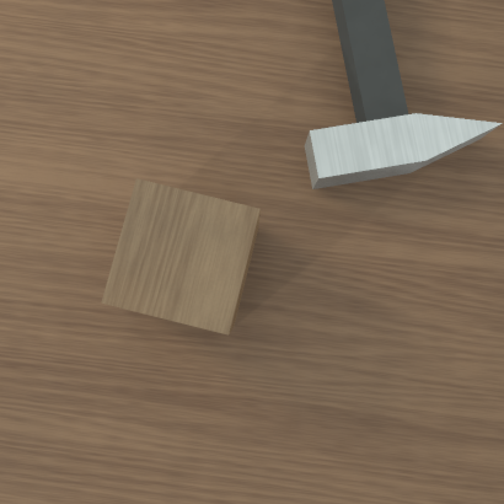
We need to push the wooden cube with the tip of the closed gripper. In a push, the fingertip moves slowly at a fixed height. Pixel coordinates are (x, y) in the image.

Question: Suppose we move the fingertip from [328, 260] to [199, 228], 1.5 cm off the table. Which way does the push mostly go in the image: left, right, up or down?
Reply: left

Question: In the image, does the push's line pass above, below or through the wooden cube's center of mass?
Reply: Above it

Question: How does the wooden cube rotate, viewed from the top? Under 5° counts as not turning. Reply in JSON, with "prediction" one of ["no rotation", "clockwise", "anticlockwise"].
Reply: {"prediction": "anticlockwise"}
